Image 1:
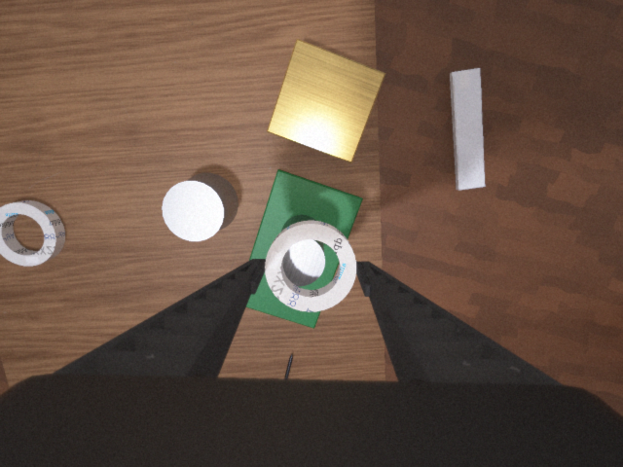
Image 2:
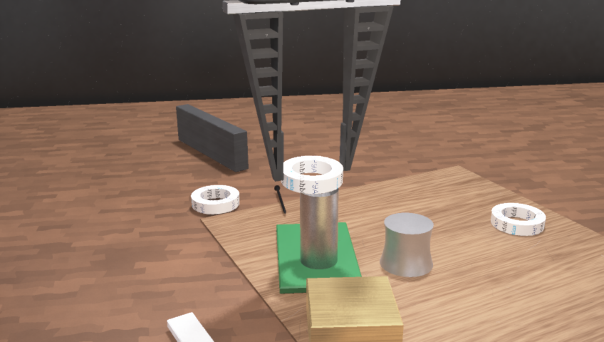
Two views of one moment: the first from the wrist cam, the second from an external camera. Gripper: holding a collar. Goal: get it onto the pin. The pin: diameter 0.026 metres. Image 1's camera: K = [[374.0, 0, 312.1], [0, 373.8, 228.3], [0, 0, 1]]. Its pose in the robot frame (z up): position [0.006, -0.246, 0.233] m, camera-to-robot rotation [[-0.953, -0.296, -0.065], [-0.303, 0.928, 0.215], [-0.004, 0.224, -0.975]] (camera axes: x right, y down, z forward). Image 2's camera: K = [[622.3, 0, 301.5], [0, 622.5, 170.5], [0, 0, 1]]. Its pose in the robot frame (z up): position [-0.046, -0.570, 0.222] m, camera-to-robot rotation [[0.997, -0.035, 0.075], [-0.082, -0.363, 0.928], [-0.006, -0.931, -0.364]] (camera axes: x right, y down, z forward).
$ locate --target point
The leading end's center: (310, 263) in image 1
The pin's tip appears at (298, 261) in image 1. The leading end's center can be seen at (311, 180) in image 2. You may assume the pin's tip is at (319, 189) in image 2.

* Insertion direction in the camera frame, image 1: [0.00, -0.22, 0.97]
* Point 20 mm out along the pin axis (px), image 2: (319, 160)
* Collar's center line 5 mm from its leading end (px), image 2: (311, 173)
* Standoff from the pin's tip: 7.5 mm
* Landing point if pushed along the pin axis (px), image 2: (311, 191)
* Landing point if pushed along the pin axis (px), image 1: (310, 258)

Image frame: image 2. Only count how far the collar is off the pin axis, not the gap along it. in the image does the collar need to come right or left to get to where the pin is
right

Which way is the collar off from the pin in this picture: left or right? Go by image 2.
left

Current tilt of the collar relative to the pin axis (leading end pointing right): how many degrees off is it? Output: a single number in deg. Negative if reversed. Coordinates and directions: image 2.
-1

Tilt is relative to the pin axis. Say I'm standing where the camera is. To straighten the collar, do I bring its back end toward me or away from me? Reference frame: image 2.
Away

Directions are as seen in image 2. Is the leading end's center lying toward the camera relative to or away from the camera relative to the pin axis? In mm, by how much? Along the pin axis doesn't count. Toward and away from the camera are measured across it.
Toward, 4.0 mm

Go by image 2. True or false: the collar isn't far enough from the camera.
True

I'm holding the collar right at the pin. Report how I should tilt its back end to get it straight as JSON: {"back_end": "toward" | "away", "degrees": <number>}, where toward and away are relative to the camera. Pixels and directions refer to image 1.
{"back_end": "away", "degrees": 2}

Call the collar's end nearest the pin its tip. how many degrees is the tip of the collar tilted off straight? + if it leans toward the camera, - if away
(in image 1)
-2°
